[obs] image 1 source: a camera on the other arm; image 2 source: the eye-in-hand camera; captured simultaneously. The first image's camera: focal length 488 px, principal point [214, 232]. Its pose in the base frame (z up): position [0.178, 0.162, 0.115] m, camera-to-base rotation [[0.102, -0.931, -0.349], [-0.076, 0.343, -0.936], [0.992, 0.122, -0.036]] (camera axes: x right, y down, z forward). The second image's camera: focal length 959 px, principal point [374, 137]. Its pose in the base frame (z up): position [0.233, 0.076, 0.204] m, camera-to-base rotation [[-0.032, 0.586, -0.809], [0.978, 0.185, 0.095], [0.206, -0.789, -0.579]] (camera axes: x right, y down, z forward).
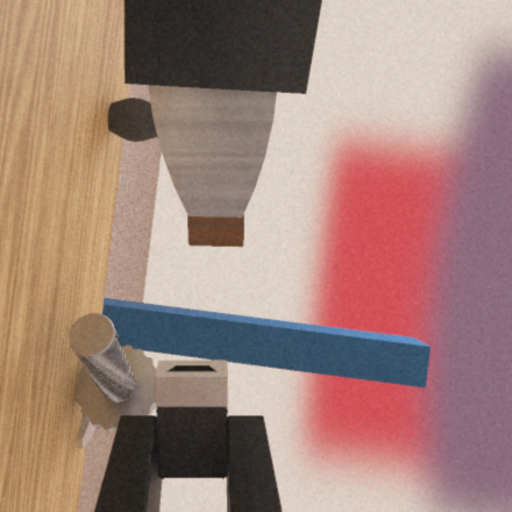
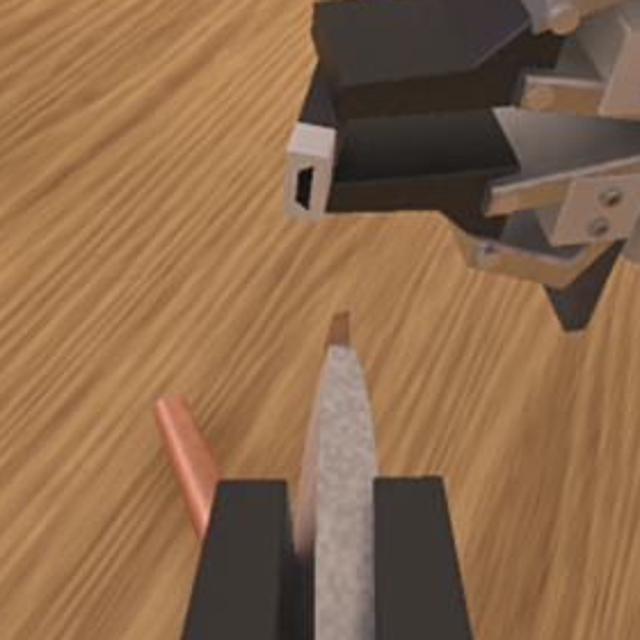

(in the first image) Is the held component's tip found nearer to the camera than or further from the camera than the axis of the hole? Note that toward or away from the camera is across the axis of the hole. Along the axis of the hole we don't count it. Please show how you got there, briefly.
The first image: leading end at [216, 244], hole at [192, 368]
The second image: leading end at [336, 329], hole at [304, 187]
Let g be the gap along the axis, d the offset away from the first image's camera, and s the offset to the right in the first image
s ≈ 4.5 mm
In the first image it looks 19.6 mm out along the axis: 0.87 g + 0.5 d - 0.01 s = 19.6
In the second image it looks 9.2 mm across the axis (right is positive): -0.99 d - 0.15 s = 9.2
Solving: g = 28.3 mm, d = -10.0 mm
So: Nearer
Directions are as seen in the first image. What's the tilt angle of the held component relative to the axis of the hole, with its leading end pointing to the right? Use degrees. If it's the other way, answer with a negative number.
1
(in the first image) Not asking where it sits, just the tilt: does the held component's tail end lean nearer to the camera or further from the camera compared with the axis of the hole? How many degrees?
10° nearer
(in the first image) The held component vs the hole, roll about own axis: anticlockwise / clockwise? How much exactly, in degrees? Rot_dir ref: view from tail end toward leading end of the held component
5° clockwise
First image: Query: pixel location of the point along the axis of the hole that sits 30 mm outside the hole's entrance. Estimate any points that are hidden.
[190, 221]
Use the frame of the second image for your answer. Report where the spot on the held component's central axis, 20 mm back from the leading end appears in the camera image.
[333, 477]
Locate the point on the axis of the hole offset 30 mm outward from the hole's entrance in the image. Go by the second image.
[255, 346]
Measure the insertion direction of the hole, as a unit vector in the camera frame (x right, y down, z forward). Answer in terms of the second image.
[0.15, -0.65, 0.75]
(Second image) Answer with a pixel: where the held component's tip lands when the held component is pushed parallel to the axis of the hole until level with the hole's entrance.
[370, 178]
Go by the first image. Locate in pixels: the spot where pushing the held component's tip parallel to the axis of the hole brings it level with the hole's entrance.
[216, 396]
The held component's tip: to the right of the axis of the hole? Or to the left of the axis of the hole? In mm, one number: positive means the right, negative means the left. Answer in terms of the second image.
9.4
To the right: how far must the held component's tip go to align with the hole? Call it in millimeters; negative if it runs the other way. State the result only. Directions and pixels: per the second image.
-9.4
